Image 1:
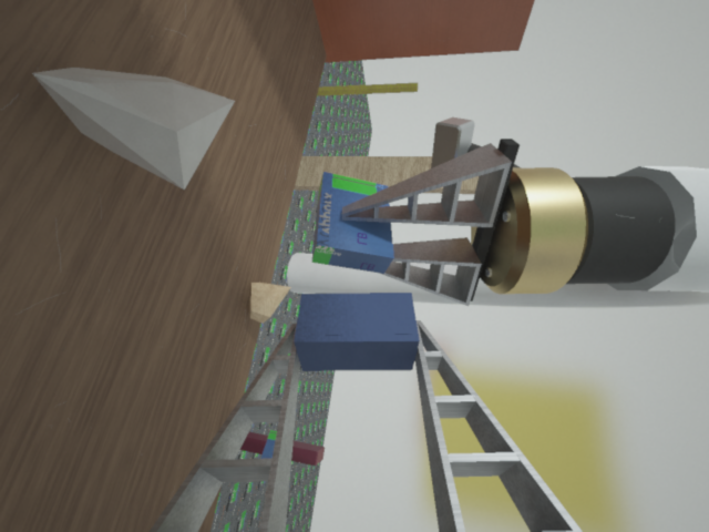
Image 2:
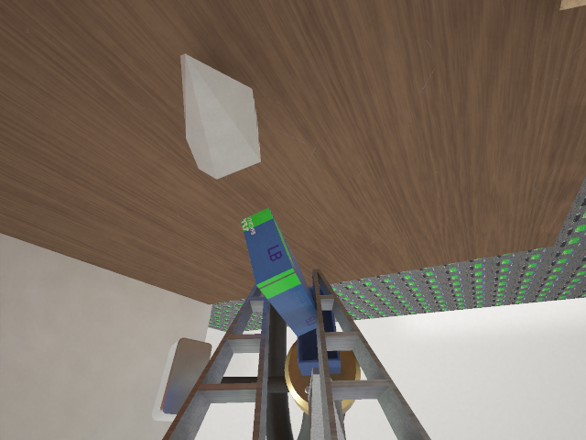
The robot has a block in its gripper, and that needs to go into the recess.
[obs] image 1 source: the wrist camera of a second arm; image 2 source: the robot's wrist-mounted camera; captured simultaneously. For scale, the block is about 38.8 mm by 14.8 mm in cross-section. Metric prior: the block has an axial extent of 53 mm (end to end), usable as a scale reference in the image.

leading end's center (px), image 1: (352, 260)
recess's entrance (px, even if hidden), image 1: (356, 309)
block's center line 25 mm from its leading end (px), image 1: (352, 223)
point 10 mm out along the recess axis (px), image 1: (356, 292)
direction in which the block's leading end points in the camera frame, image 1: [0.00, 0.82, -0.57]
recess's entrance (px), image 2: (315, 319)
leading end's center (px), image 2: (298, 298)
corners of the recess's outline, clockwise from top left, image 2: (297, 288), (328, 286), (338, 358), (299, 360)
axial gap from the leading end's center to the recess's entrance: 24.4 mm
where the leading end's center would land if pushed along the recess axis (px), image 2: (303, 317)
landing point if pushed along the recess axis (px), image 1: (352, 298)
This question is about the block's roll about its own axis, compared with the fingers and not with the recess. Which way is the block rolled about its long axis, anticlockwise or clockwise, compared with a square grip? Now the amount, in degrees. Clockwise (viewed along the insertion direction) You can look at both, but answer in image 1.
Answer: anticlockwise, 17°
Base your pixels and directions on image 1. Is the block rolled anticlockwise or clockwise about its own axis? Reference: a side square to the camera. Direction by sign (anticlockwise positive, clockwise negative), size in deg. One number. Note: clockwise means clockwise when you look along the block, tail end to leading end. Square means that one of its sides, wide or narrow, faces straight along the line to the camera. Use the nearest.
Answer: 15
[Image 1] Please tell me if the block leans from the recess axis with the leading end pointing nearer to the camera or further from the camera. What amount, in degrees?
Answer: further, 10°
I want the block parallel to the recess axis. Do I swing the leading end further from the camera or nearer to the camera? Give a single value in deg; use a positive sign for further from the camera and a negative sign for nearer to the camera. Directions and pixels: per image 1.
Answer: -10
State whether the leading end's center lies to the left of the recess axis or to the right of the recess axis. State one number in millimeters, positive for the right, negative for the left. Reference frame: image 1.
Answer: -2.2
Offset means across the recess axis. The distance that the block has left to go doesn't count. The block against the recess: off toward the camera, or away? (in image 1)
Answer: toward the camera
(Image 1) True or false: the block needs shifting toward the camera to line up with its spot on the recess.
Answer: False
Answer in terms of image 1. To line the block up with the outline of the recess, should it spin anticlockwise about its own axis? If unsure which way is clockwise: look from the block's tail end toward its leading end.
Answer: no
